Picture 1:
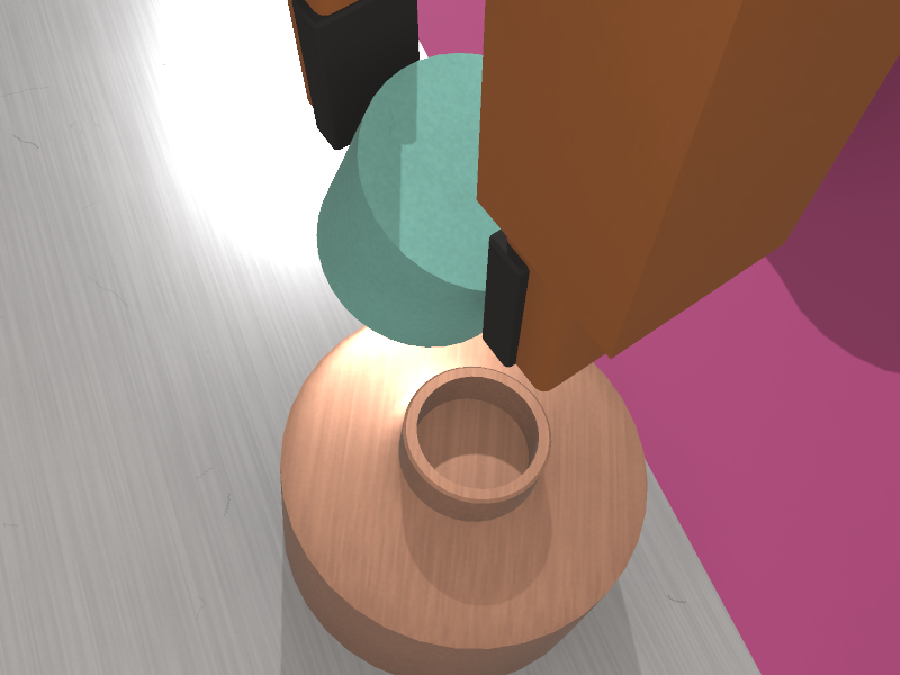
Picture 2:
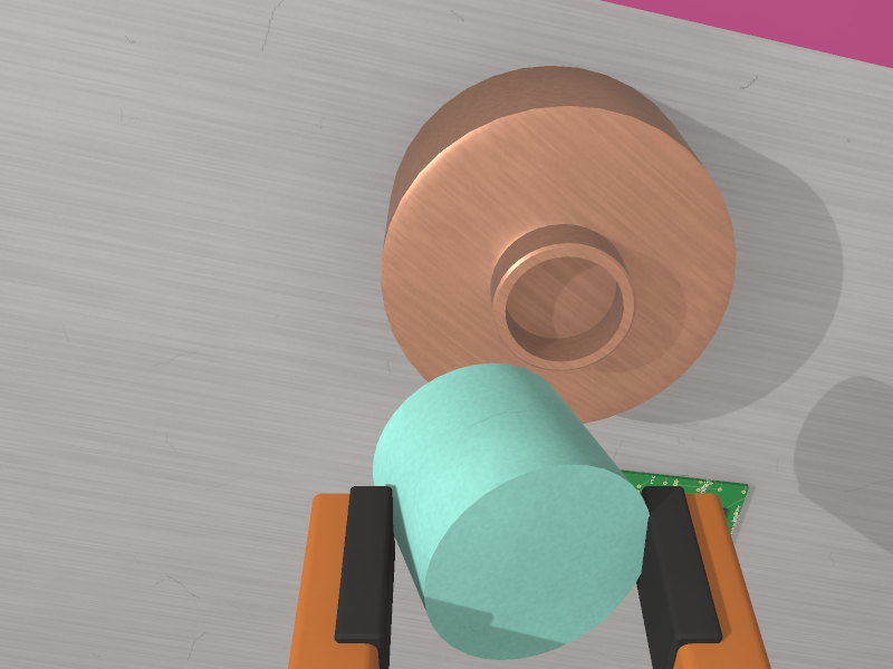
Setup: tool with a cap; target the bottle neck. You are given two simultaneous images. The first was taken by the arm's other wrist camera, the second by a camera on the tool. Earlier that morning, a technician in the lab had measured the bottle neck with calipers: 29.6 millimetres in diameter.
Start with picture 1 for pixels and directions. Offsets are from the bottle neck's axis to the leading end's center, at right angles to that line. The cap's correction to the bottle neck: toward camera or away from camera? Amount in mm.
Toward camera, 9.2 mm.
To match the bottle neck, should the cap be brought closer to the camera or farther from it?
Closer
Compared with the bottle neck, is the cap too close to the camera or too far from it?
Too far
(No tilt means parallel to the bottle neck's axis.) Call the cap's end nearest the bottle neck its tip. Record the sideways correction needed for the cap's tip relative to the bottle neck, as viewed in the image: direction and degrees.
Right, 14°
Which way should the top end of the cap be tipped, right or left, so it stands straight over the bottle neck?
It should be tipped left.
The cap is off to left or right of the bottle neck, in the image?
Left
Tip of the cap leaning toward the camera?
No
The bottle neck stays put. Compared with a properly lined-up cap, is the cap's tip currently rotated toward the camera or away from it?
The tip is rotated 12° away from the camera.
